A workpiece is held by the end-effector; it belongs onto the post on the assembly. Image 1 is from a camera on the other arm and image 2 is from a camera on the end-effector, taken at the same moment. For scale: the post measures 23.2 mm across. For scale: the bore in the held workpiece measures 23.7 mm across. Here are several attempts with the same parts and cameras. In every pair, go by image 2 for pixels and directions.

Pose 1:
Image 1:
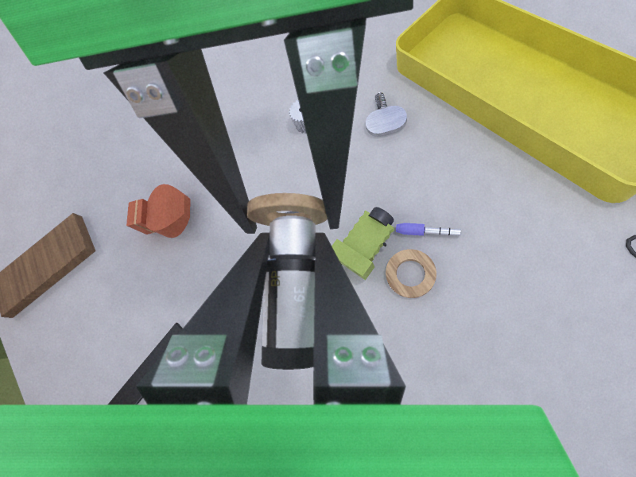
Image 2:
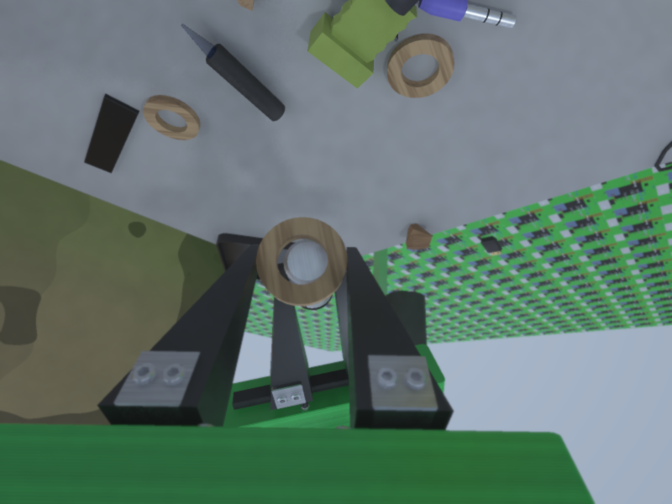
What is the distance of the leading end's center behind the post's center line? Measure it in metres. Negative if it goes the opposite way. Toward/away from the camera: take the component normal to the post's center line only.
-0.0008
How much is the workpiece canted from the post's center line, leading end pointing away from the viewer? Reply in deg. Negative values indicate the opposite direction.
0
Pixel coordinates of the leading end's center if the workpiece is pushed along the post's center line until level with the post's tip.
(303, 263)
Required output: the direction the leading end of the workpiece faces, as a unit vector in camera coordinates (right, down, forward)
[-0.02, 0.31, 0.95]

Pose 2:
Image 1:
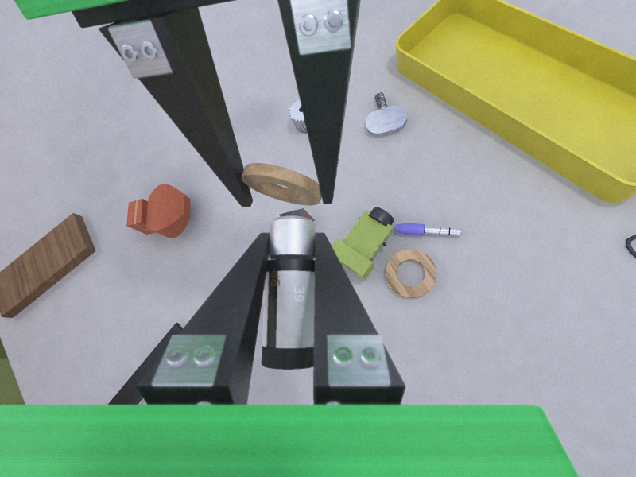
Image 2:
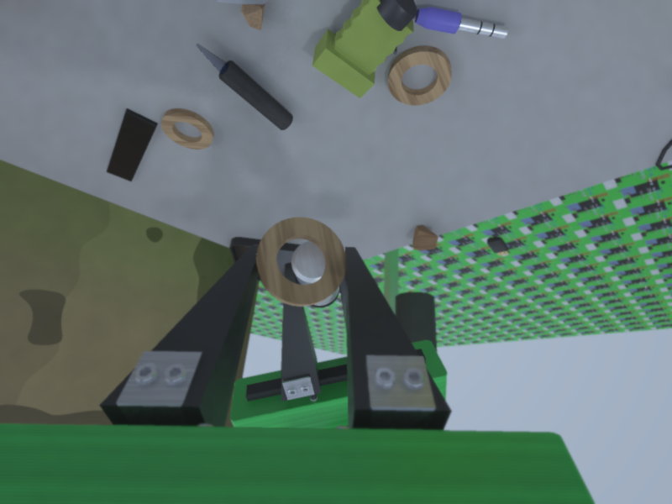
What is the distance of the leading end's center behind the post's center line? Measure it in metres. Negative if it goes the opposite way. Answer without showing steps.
-0.0038
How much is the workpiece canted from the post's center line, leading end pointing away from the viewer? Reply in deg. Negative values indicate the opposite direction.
5
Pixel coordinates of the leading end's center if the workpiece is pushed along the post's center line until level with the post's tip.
(303, 270)
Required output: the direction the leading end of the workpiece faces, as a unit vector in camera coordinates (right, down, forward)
[-0.26, 0.29, 0.92]

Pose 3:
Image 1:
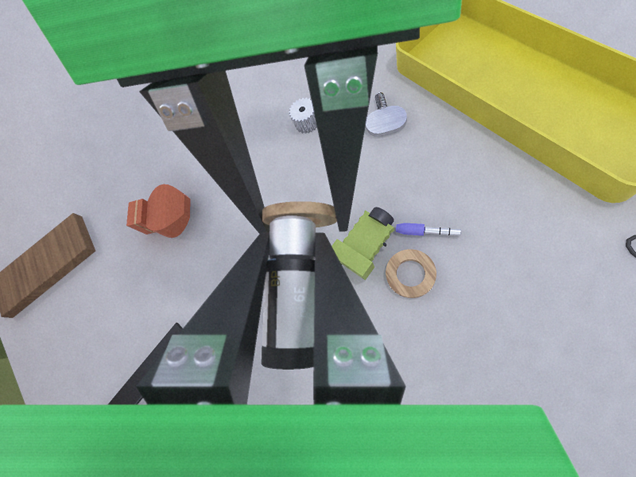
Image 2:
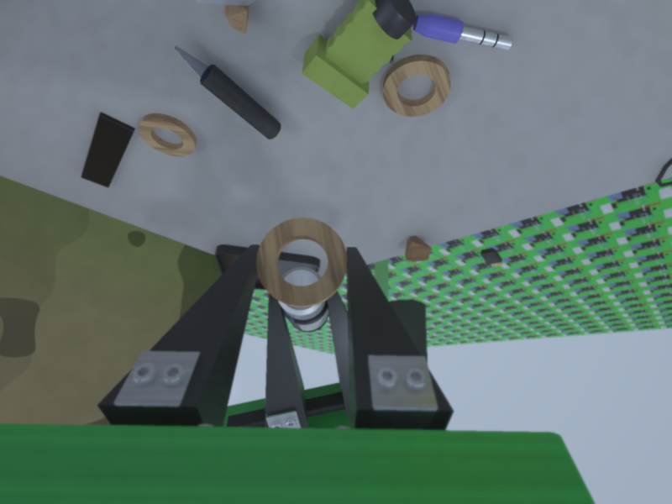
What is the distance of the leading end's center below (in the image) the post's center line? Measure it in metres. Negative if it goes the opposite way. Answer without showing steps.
-0.0122
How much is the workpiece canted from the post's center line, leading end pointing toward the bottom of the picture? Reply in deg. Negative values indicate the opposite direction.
-3
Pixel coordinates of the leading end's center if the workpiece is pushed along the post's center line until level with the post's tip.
(303, 264)
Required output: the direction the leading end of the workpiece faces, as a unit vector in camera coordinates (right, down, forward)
[-0.02, 0.25, 0.97]

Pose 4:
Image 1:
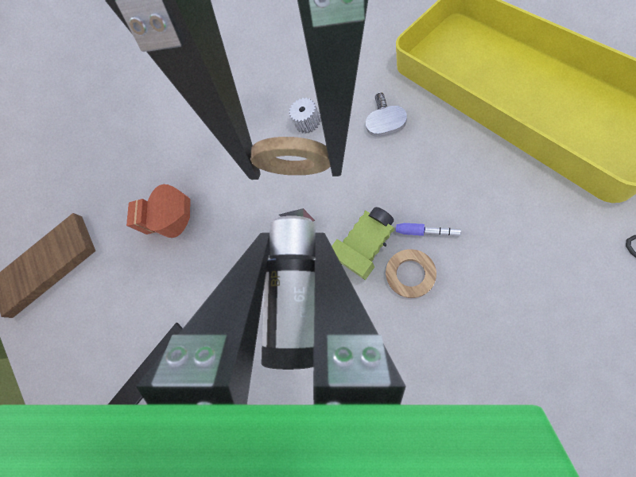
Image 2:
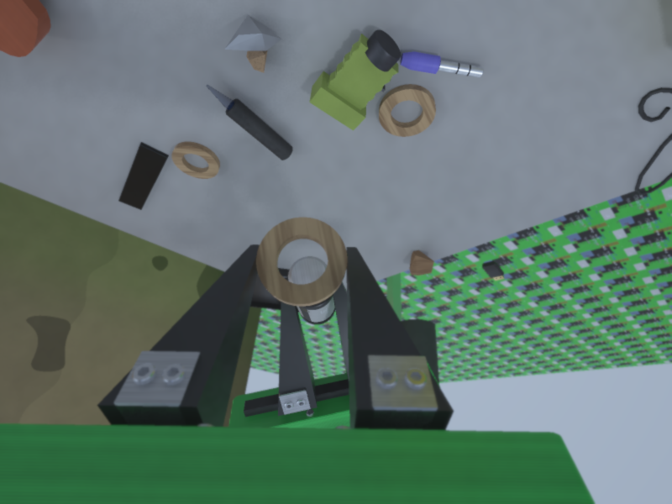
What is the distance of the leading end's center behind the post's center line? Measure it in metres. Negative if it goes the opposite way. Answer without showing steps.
-0.0046
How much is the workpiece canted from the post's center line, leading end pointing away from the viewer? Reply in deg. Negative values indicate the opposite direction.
6
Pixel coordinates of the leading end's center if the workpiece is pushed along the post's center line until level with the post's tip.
(308, 282)
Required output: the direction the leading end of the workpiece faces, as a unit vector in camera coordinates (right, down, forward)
[-0.02, 0.31, 0.95]

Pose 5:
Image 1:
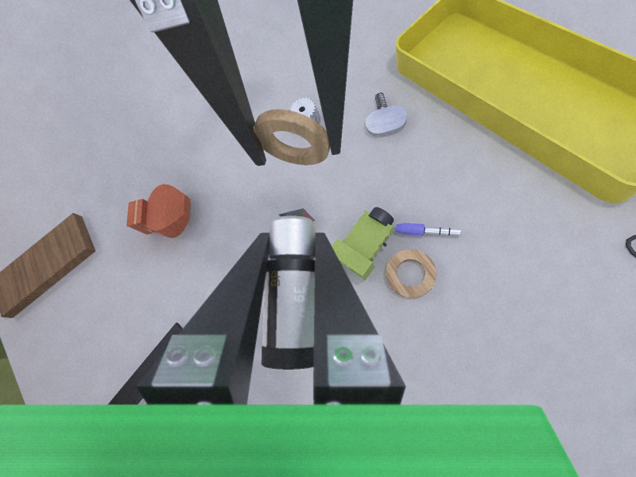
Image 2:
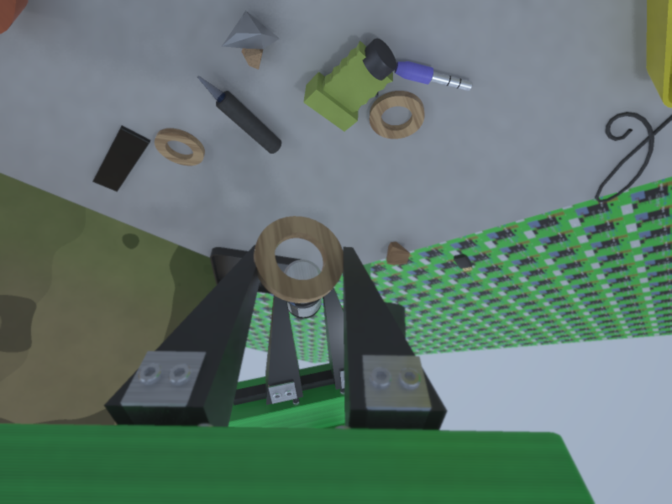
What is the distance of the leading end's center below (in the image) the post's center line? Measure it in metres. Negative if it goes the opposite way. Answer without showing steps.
0.0030
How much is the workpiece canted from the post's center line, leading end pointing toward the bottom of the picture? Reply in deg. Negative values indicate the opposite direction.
6
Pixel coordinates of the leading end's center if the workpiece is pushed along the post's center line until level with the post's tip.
(300, 282)
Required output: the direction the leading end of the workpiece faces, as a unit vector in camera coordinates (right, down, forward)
[-0.29, 0.42, 0.86]
